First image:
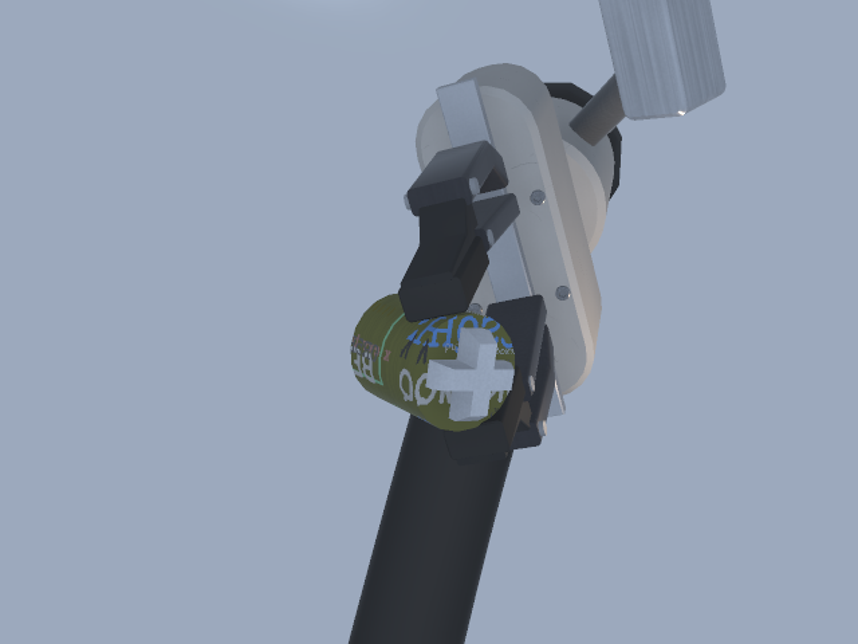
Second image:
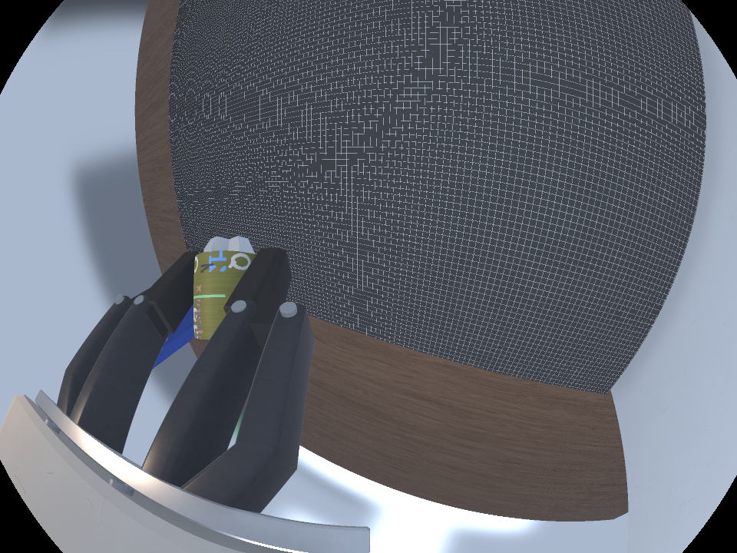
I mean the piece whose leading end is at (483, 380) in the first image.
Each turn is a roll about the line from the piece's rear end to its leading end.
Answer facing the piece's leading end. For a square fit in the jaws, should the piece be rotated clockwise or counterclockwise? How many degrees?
26° counterclockwise

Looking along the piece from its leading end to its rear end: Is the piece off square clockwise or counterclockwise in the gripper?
clockwise

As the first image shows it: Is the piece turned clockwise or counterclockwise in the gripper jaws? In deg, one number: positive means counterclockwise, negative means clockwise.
-26

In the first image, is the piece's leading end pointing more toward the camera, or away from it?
toward

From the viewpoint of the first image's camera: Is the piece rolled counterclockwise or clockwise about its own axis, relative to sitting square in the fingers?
clockwise
